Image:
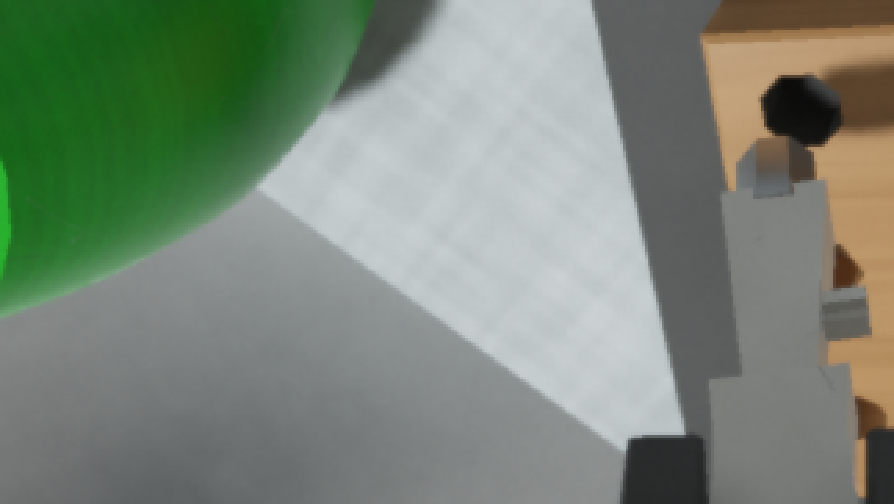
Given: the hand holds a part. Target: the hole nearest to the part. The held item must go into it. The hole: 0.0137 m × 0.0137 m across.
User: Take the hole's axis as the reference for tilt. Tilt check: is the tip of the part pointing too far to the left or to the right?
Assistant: left

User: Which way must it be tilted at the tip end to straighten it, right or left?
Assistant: right

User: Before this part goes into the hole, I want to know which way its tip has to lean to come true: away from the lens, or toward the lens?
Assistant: Toward the lens
